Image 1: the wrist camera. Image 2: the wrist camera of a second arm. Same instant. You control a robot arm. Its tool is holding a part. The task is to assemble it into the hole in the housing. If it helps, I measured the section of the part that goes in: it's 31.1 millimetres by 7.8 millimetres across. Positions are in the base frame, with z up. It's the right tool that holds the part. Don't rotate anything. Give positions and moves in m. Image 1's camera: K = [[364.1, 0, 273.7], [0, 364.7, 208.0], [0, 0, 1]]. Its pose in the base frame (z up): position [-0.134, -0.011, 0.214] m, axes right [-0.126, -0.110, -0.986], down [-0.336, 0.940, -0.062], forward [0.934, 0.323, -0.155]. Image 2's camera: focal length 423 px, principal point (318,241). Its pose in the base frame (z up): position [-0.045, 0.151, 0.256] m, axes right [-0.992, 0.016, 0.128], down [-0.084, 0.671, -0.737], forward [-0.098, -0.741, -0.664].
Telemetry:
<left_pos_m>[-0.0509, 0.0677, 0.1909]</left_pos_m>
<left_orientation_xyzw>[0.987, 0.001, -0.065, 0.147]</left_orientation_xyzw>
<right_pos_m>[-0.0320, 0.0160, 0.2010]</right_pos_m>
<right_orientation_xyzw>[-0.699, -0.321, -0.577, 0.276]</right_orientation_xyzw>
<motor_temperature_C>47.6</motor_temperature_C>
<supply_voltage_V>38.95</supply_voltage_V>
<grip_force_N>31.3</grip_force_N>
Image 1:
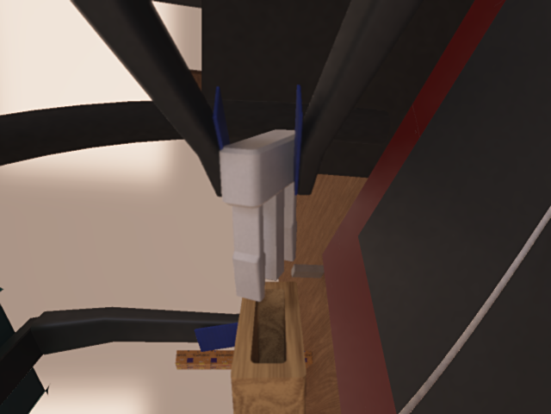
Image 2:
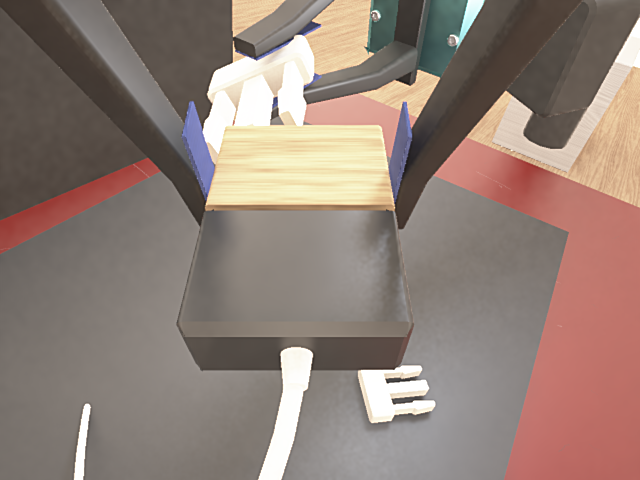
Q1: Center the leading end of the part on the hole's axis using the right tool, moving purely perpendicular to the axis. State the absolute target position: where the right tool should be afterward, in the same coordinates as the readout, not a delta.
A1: [-0.0470, 0.0162, 0.2025]
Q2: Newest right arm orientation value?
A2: [-0.699, -0.321, -0.577, 0.276]
